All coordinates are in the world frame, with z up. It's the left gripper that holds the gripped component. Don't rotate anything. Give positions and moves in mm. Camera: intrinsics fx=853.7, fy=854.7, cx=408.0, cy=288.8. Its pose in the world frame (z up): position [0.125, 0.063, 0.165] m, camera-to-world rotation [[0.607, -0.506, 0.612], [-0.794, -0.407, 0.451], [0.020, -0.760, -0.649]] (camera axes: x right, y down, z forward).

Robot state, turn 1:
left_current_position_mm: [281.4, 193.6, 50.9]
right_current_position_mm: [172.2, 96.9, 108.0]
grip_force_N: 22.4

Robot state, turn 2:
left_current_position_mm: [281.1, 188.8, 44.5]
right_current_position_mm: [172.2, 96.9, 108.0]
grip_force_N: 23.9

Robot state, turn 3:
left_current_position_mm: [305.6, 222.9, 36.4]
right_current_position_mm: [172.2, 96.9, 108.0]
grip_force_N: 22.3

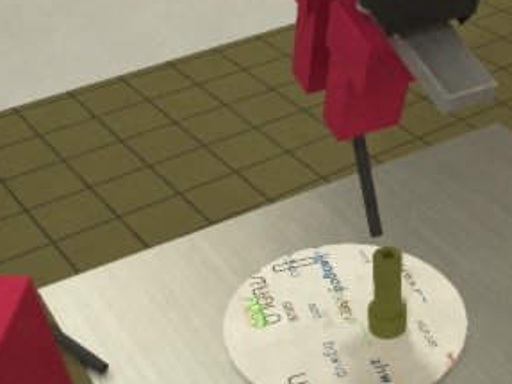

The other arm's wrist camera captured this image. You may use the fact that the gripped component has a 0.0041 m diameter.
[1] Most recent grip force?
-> 22.3 N

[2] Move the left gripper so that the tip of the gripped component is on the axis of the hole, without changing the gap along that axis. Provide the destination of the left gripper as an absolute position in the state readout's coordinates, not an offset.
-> [306.6, 219.0, 36.4]

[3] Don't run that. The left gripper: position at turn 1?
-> [281.4, 193.6, 50.9]

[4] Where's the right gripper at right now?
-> [172.2, 96.9, 108.0]
